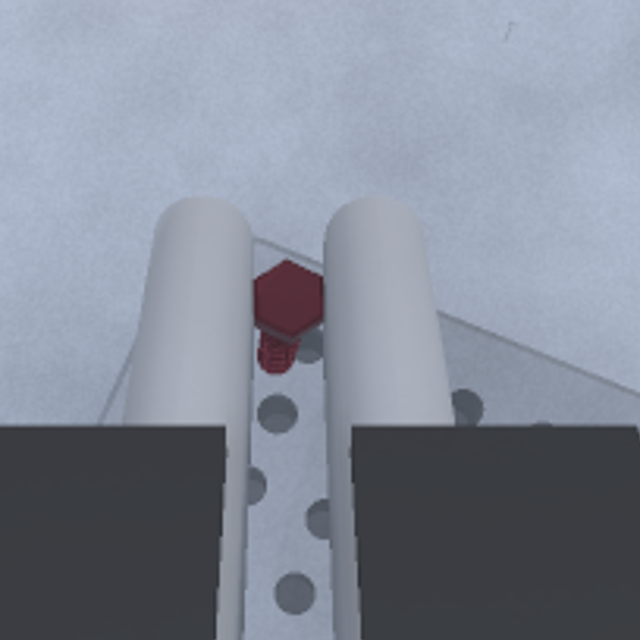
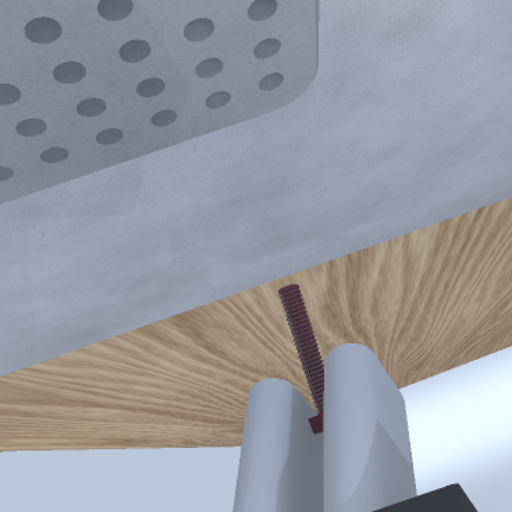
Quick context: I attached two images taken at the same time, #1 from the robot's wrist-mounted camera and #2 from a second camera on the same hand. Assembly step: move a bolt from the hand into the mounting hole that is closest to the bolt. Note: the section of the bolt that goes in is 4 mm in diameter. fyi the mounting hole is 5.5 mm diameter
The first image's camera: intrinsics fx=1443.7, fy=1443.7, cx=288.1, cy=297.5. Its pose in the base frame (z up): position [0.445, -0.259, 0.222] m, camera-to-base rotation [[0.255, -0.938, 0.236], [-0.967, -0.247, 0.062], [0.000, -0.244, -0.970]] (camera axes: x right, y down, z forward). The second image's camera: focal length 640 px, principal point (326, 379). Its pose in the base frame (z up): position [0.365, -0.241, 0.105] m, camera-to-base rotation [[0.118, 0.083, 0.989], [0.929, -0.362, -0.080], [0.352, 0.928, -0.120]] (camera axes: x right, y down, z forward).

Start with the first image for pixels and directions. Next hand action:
Tilt the bolt's tail end 3° left, pivoting on its tip. Move the bolt 1.6 mm toward the top of the picture. Then guide it straight in.
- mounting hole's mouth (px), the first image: (277, 414)
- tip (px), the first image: (275, 357)
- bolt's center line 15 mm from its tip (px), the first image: (283, 324)
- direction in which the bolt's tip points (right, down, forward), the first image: [-0.06, 0.24, 0.97]
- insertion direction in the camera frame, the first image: [0.00, 0.24, 0.97]
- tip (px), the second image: (288, 288)
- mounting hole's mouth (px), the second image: (209, 68)
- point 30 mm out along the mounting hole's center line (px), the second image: (264, 213)
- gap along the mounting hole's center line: 44.7 mm
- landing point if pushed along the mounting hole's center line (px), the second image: (204, 64)
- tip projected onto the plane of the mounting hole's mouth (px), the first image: (278, 425)
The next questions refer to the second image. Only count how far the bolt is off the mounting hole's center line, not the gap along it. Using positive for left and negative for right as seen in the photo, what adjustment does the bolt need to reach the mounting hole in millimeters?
-0.7 mm
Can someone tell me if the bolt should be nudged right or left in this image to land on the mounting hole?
It should be nudged right.
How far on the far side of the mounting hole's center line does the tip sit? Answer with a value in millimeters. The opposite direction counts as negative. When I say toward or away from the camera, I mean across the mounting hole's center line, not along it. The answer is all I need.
-1.4
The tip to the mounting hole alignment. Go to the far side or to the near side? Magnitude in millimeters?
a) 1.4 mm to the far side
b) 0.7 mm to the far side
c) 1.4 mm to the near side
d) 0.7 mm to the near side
a
